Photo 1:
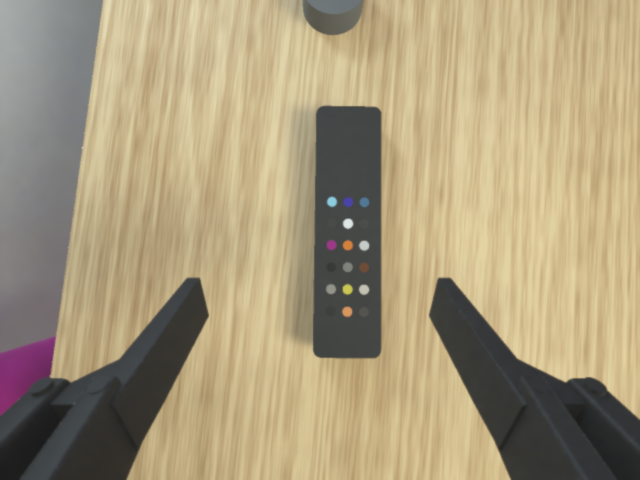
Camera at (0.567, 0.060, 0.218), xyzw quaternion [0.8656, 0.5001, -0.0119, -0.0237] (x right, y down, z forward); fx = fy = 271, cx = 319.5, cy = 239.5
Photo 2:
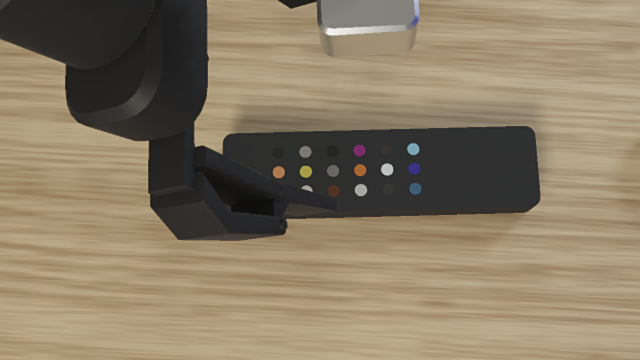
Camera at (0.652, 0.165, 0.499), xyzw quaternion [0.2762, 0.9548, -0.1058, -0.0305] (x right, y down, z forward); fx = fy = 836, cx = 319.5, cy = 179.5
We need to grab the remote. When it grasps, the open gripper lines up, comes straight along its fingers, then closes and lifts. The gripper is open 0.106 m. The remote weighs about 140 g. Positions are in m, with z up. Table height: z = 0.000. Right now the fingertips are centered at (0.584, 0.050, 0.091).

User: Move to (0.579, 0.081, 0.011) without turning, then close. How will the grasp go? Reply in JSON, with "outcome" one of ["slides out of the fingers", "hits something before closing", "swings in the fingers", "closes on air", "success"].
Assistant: {"outcome": "success"}
